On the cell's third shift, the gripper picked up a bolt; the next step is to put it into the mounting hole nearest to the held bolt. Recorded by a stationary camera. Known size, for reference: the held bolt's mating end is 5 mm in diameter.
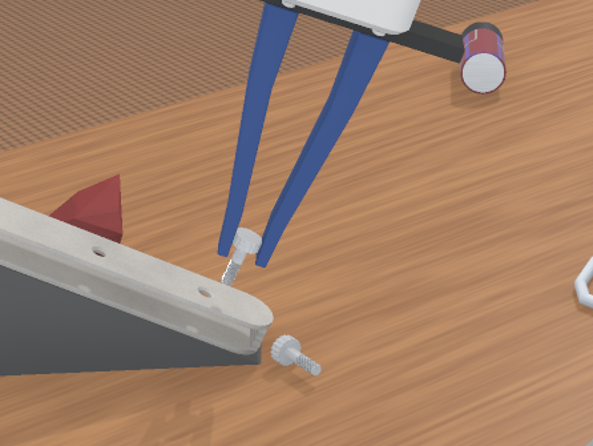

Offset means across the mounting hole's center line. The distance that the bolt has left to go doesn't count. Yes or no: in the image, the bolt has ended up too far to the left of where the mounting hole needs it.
No
